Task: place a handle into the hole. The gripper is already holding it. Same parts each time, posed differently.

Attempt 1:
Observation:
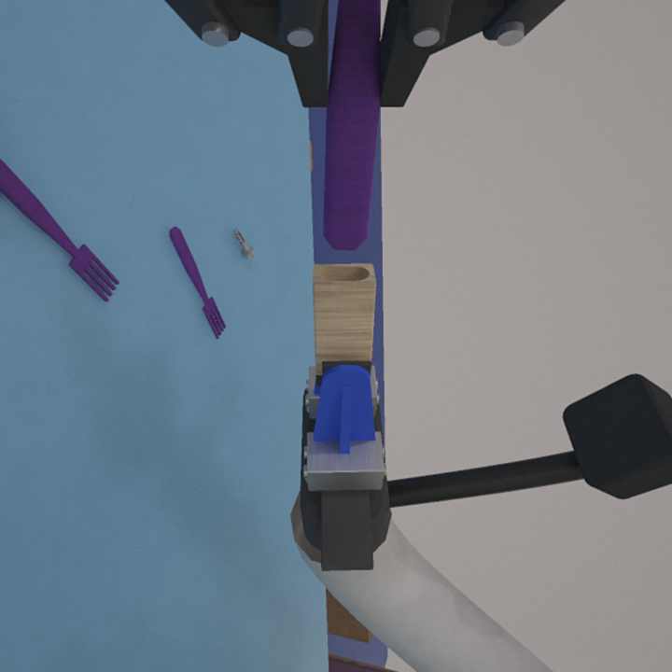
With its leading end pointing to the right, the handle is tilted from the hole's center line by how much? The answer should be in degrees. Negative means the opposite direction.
-2
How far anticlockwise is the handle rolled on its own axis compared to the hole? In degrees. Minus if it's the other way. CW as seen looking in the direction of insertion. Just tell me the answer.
0
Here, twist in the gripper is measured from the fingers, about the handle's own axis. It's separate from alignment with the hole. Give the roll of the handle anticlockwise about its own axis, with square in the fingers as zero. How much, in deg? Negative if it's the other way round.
0
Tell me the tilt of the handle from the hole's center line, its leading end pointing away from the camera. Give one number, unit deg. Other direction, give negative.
5

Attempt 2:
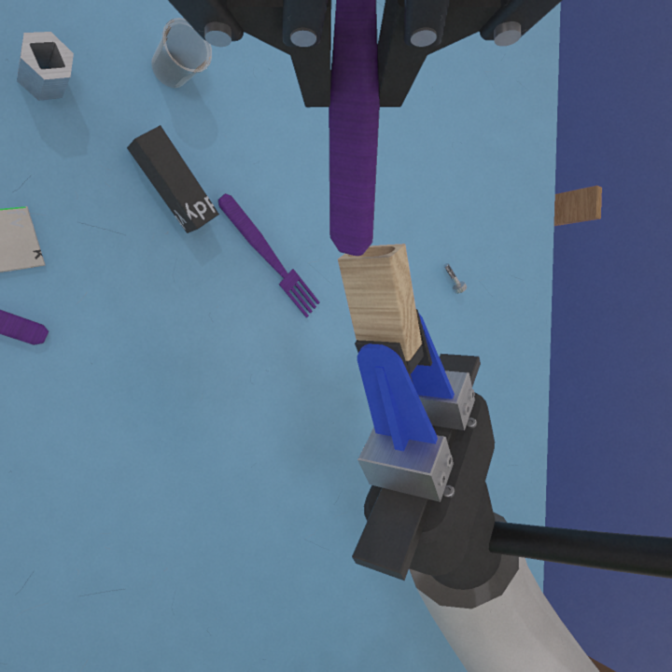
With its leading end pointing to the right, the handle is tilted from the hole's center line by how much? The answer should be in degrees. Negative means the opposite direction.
-12
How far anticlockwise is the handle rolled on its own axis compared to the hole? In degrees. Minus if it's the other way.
1
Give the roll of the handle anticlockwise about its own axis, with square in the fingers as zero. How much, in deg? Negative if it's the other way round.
-29
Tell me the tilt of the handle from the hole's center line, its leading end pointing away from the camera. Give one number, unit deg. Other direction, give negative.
11
